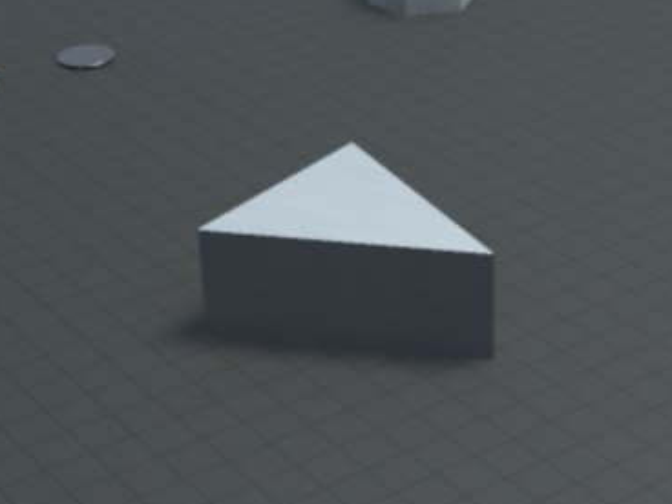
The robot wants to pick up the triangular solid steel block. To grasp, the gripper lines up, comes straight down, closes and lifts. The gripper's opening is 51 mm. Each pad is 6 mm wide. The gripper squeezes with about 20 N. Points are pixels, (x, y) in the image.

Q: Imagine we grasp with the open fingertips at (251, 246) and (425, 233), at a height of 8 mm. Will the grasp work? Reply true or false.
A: false
